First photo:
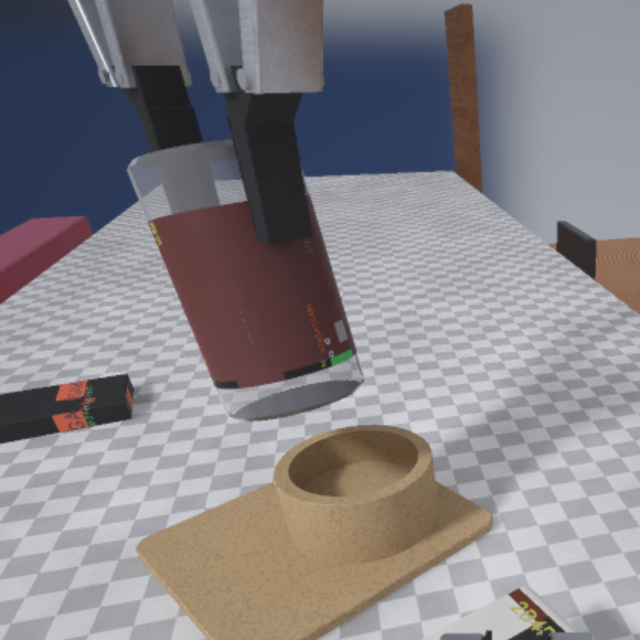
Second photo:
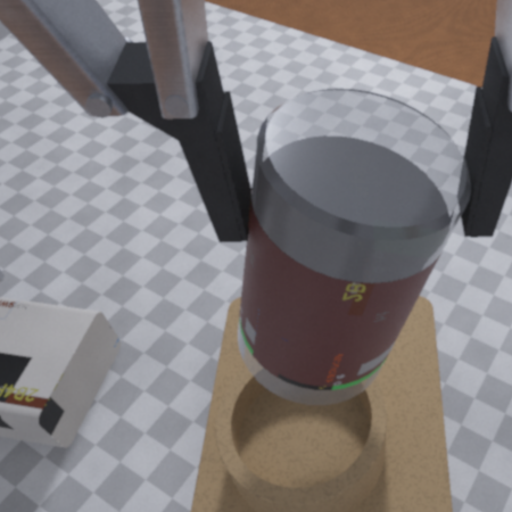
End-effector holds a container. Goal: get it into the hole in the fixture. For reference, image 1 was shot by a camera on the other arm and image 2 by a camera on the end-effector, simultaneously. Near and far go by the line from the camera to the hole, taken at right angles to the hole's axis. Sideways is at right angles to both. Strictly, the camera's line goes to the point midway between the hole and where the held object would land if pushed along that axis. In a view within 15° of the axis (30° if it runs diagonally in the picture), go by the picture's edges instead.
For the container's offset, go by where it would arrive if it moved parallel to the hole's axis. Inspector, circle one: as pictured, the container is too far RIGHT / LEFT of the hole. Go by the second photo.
Right
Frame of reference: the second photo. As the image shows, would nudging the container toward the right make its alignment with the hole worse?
Yes
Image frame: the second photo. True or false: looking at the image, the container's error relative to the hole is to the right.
True
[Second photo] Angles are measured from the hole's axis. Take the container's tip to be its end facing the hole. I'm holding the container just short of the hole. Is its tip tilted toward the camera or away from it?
Away from the camera.
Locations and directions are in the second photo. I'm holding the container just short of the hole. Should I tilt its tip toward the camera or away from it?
Toward the camera.
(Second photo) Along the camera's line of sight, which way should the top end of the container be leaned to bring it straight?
Away from the camera
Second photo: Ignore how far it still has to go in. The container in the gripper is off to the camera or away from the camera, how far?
Away from the camera, 13 mm.
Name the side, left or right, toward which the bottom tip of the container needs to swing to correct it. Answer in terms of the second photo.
right
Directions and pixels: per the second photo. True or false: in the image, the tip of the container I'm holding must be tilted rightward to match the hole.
True
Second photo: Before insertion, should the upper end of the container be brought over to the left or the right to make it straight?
left
